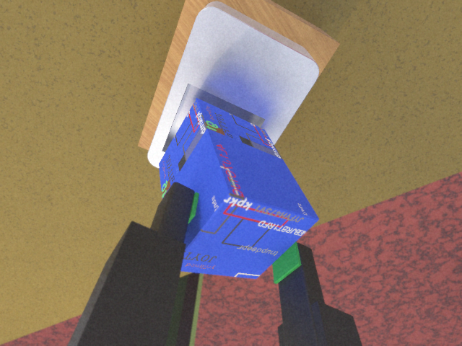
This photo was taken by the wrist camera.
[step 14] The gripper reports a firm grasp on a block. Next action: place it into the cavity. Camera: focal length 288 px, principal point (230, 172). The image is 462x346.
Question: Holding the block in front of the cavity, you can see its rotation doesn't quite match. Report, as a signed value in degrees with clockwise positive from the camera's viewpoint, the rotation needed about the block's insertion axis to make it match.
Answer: -7 degrees

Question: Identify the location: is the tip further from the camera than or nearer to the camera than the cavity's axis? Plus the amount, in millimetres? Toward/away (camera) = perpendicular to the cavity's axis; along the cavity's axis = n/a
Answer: further, 2.5 mm

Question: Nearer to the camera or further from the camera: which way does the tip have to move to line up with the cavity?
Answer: nearer

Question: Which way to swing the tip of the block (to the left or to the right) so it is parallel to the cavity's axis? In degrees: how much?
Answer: right, 17°

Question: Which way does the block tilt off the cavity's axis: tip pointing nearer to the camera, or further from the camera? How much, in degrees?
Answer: nearer, 3°

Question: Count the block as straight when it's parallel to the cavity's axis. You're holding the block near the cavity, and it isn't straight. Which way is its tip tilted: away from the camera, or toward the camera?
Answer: toward
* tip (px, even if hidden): (211, 145)
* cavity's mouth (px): (211, 135)
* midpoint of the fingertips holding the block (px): (238, 229)
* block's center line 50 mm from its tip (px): (228, 195)
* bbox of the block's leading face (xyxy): [159, 98, 263, 182]
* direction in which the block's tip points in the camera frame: [-0.25, -0.65, 0.72]
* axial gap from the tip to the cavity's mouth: 9.7 mm
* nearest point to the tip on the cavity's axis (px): (210, 142)
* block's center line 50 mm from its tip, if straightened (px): (204, 189)
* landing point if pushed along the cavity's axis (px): (213, 139)
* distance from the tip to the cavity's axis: 3.1 mm
